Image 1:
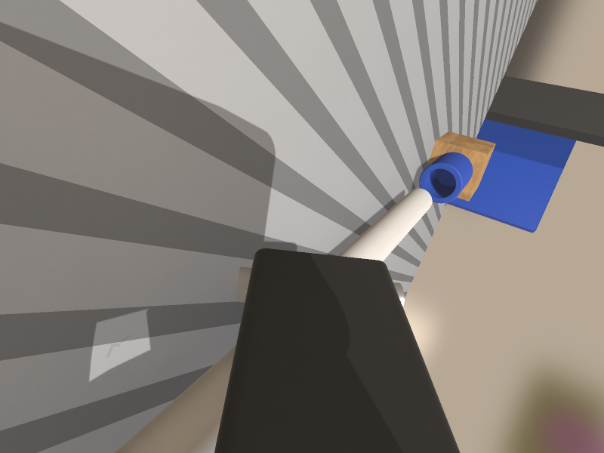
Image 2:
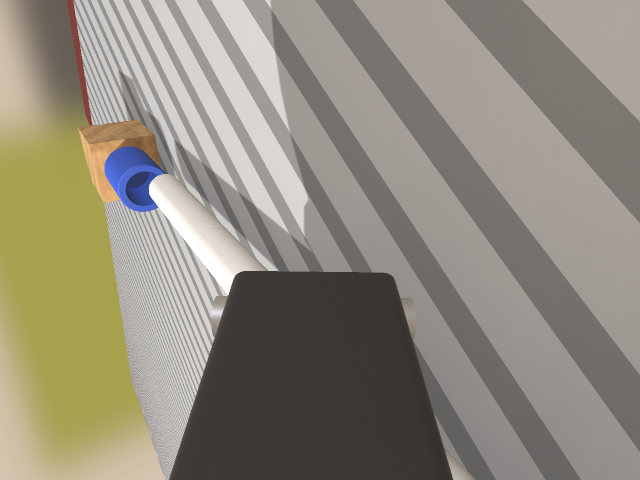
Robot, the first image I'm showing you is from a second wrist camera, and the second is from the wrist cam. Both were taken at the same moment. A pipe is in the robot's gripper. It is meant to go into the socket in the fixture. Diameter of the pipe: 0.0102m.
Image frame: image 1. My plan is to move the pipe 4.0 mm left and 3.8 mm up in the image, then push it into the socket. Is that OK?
No. That move goes the wrong way. Shift the pipe 4.0 mm right and 3.8 mm up in the image. Then guide it straight in.
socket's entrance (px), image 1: (440, 183)
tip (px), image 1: (419, 200)
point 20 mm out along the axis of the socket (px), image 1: (426, 197)
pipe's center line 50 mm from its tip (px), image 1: (368, 251)
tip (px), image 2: (165, 189)
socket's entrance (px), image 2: (145, 188)
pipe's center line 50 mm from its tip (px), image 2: (227, 259)
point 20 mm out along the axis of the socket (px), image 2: (162, 210)
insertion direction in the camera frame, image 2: [-0.56, -0.42, 0.71]
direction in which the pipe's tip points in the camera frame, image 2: [-0.56, -0.42, 0.71]
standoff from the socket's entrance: 14.1 mm
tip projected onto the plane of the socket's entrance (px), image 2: (152, 175)
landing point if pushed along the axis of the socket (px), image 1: (429, 190)
